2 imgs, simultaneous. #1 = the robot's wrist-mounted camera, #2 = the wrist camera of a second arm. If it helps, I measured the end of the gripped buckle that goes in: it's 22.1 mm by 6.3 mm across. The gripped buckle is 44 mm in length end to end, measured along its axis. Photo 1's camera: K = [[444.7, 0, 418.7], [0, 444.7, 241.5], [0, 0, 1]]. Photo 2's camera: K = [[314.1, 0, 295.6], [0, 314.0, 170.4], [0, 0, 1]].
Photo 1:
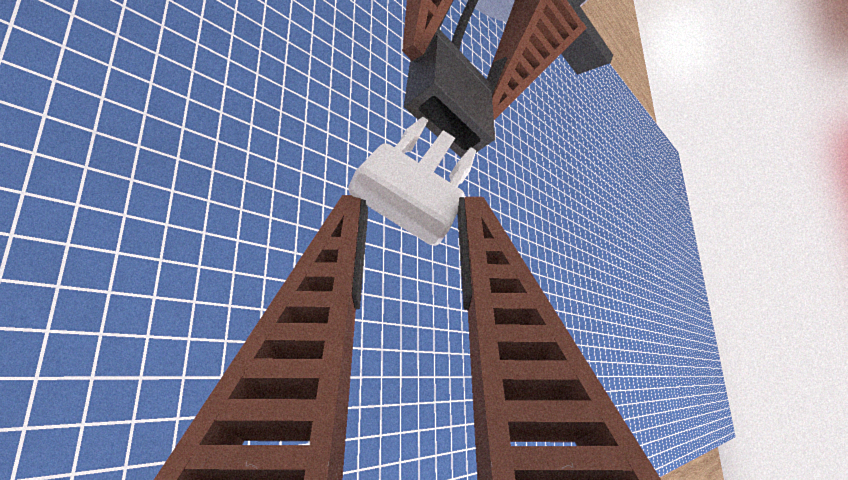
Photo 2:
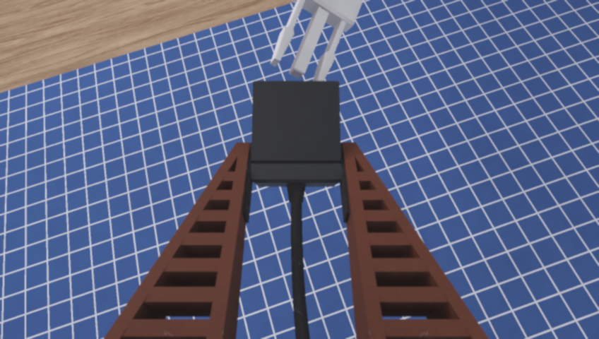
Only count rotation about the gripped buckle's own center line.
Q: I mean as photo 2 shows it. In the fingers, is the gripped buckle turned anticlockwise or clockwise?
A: anticlockwise
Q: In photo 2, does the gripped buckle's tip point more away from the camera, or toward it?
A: toward
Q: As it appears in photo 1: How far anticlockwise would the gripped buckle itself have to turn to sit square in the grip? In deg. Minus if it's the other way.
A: +26.0
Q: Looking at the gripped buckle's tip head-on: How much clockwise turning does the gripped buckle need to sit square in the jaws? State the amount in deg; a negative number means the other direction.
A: +26.0
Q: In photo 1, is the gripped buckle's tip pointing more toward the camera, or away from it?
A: away
